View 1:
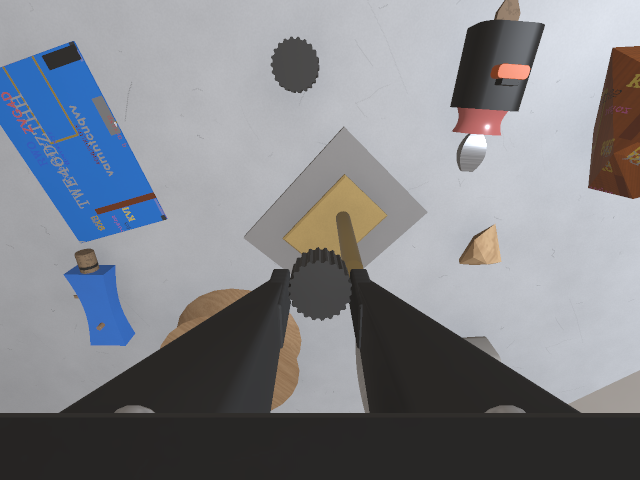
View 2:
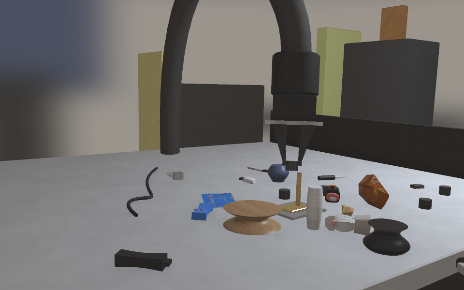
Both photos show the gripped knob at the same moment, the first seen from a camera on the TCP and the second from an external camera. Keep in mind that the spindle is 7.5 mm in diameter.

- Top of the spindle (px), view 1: (353, 269)
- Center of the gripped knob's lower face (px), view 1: (319, 274)
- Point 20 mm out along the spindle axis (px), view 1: (359, 302)
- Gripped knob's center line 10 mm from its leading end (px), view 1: (319, 284)
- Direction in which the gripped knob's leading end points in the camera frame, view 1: [-0.01, -0.23, 0.97]
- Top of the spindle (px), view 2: (299, 173)
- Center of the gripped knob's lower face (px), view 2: (291, 170)
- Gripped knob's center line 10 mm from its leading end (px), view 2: (291, 164)
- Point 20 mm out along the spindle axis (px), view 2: (299, 160)
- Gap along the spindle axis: 3.1 mm
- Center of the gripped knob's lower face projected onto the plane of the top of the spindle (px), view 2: (291, 172)
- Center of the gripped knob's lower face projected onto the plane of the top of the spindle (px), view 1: (319, 269)
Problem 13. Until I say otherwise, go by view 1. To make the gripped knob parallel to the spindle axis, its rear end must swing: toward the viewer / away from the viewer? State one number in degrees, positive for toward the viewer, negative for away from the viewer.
-11
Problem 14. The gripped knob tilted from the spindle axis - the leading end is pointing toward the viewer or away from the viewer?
Away
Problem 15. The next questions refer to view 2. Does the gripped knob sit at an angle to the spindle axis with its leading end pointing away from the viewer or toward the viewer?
Toward
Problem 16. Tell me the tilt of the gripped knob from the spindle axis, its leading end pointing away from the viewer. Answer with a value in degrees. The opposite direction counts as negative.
-11
